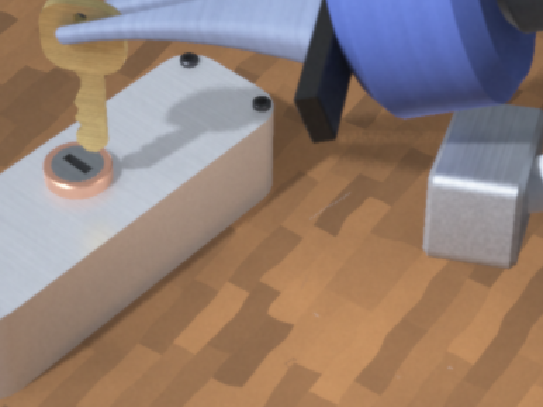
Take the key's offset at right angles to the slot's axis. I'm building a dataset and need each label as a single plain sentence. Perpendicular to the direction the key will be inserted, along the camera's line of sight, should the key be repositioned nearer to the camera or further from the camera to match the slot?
It should be repositioned further from the camera.
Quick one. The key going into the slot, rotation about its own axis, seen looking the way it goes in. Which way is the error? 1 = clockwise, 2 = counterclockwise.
2
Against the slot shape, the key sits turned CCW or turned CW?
CCW
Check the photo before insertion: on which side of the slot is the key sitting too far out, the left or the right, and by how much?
The right, 5 mm
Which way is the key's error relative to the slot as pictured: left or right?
Right
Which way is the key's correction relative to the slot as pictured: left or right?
Left
